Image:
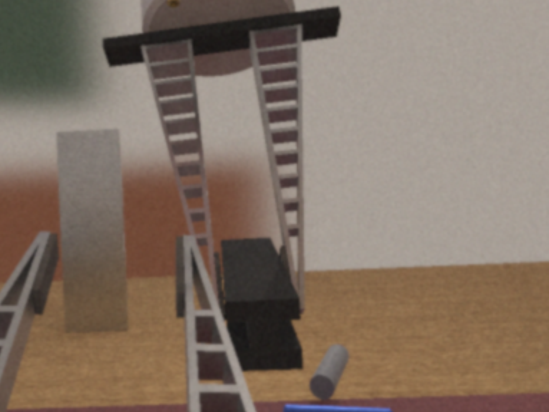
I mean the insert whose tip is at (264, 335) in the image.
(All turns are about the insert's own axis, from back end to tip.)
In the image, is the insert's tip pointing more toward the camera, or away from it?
toward
